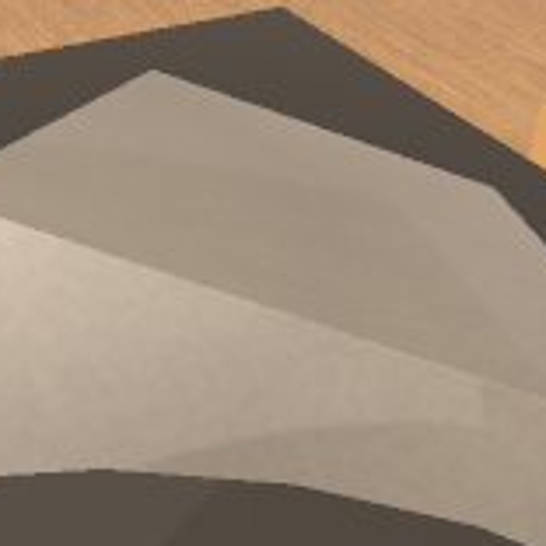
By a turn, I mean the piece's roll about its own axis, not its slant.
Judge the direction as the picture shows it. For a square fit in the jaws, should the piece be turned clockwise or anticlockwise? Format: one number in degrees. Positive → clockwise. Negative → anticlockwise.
-19

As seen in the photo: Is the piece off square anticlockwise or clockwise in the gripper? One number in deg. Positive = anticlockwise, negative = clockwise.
-19

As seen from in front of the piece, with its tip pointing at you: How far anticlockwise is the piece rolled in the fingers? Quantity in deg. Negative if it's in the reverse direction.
19

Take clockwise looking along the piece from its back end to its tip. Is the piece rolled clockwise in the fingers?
yes

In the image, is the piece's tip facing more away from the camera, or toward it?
away
